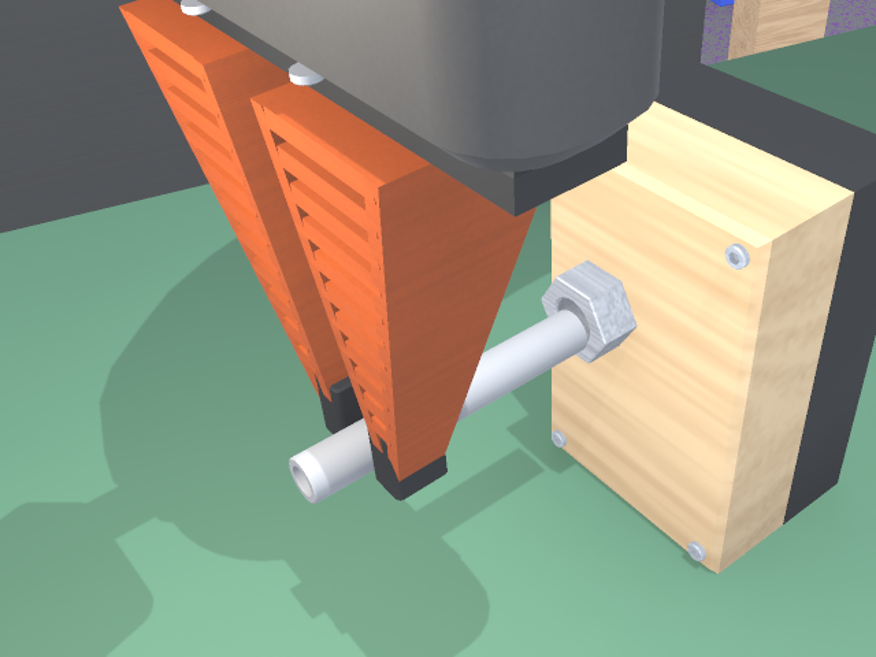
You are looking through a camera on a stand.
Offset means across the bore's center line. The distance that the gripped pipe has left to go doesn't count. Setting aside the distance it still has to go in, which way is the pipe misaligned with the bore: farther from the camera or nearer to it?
Nearer
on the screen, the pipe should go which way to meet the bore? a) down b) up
b
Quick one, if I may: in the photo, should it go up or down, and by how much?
Up, 1.8 mm
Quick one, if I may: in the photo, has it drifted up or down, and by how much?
Down, 1.8 mm
